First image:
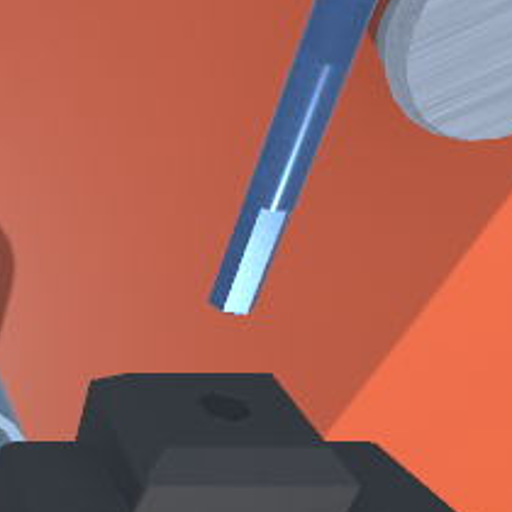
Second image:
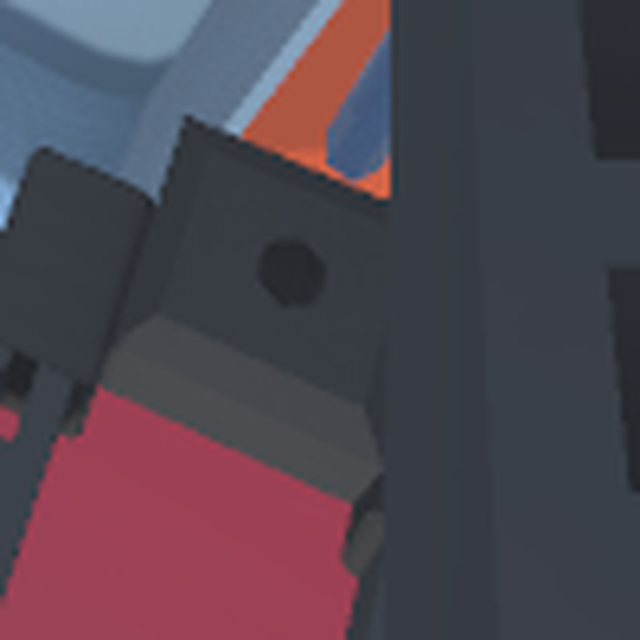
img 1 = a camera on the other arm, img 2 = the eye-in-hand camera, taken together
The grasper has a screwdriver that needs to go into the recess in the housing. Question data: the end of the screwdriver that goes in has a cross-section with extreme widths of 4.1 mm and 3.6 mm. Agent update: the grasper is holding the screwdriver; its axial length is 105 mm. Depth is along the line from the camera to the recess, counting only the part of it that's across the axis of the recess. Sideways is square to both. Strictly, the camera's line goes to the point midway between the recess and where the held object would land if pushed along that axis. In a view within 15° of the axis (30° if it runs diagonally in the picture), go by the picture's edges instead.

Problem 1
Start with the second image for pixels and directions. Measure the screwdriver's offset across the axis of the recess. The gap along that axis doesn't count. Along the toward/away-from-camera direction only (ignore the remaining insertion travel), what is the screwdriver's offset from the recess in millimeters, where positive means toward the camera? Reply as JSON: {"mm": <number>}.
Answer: {"mm": -7.0}
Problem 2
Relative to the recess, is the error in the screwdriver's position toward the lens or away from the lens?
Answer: Away from the lens
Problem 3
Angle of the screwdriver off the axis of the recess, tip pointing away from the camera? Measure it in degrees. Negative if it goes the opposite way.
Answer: -2
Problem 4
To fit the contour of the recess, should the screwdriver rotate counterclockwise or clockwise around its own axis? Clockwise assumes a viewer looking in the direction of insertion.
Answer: Clockwise
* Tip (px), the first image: (230, 306)
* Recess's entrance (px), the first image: (225, 405)
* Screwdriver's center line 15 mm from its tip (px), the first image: (291, 143)
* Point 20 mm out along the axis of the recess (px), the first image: (304, 193)
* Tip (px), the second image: (351, 152)
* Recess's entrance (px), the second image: (292, 271)
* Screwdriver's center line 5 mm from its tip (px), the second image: (366, 129)
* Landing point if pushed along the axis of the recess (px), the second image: (337, 179)
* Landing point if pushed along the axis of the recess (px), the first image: (210, 364)
